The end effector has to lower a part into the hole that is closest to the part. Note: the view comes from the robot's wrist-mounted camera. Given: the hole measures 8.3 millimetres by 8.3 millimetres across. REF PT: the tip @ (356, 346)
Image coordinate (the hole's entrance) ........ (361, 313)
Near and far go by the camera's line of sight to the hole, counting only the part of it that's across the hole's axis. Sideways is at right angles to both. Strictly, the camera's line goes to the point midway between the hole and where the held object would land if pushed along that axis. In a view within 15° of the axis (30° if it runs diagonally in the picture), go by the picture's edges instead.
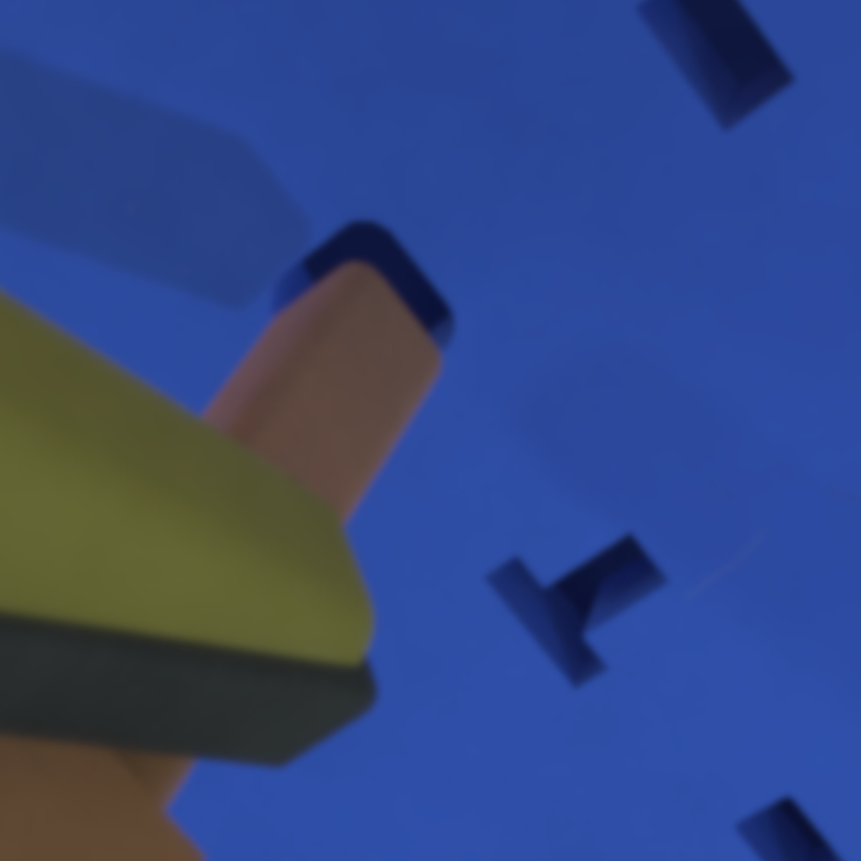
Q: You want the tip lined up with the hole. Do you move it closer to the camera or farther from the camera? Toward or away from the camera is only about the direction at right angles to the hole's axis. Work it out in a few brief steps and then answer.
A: Tip at (356, 346), hole at (361, 313)
Gap along the axis ≈ 7.5 mm
Pushed straight in, it lands at (390, 289)
Its miss has a component of 35.4 px closer to the camera
Scale that way ≈ 17.79 px/mm
Offset = 35.4 / 17.79 = 2.0 mm
=> farther
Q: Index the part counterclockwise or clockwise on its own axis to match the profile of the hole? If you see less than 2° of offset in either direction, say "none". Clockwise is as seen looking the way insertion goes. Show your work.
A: Across its tip, its midline runs from (310, 289) to (401, 403)
Matched to the hole, that would run from (310, 289) to (401, 403)
So it's rolled about 0°
=> none
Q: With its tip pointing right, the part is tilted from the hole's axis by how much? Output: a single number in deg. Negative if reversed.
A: 2
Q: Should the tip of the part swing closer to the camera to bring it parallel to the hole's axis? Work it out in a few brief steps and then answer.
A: Tip at (356, 346)
30 mm back along its center line: (141, 659)
If it were straight, that would be at (187, 633)
The difference has a component of 47.3 px farther from the camera
At about 19.94 px/mm, that's 47.3 / 19.94 = 2.4 mm
Its rear end leans asin(2.4 / 30) = 5° that way, so its tip points closer to the camera
=> no
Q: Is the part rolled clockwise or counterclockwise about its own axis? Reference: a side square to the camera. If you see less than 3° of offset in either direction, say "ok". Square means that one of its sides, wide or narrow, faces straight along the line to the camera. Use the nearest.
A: clockwise
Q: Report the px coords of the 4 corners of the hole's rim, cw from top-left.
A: (255, 295), (370, 204), (470, 331), (353, 416)
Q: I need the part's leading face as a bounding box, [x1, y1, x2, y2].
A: [260, 249, 454, 438]
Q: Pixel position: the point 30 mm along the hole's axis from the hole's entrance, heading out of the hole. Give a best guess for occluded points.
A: (204, 577)
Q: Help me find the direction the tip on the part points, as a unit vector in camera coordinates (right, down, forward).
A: [0.32, -0.64, 0.70]
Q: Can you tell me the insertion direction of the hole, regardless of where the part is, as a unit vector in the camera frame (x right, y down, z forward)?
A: [0.25, -0.61, 0.75]
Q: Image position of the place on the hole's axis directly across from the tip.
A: (327, 371)
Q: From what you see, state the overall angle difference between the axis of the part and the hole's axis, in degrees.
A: 5
